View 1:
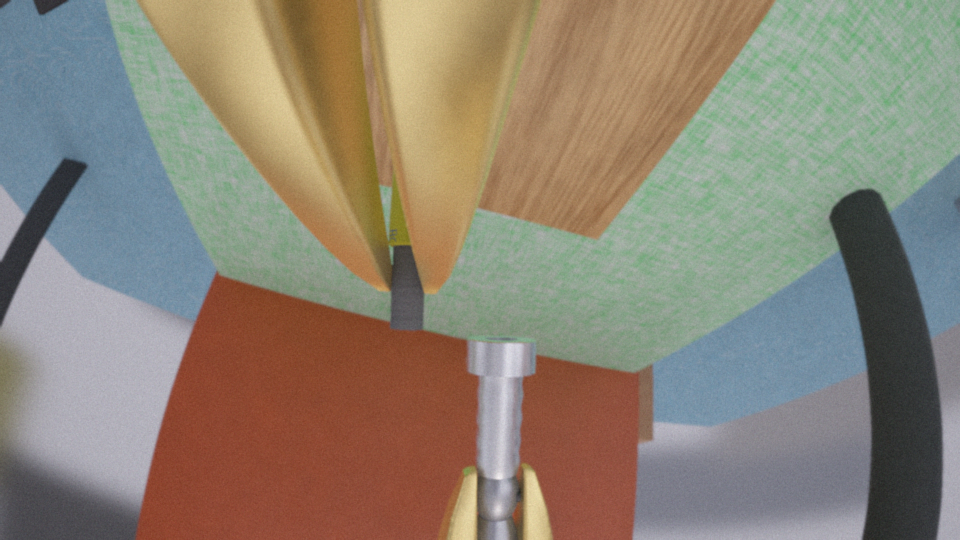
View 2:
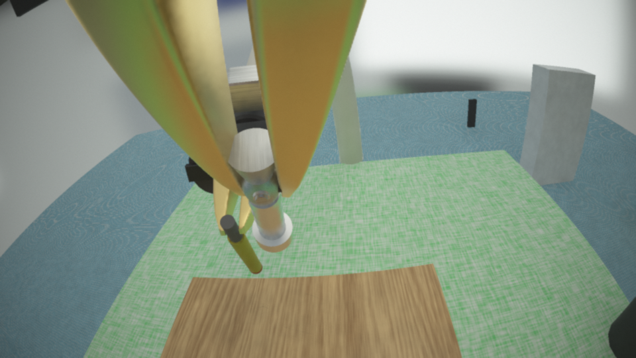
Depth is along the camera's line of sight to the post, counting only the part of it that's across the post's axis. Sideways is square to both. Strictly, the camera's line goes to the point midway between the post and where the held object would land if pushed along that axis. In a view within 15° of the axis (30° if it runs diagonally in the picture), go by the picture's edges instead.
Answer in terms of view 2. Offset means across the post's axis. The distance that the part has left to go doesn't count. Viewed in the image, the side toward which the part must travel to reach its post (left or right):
Left

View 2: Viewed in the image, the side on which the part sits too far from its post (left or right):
Right

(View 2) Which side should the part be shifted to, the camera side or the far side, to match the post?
The far side, 19 mm.

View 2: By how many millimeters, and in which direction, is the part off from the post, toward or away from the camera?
19 mm toward the camera
